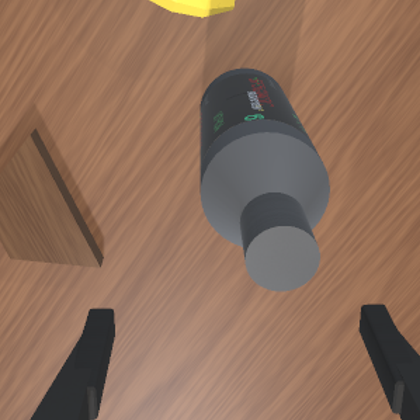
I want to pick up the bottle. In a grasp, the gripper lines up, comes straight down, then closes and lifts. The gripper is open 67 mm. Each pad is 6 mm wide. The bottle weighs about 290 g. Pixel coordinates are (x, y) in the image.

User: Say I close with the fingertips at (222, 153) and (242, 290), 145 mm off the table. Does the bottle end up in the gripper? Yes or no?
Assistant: No
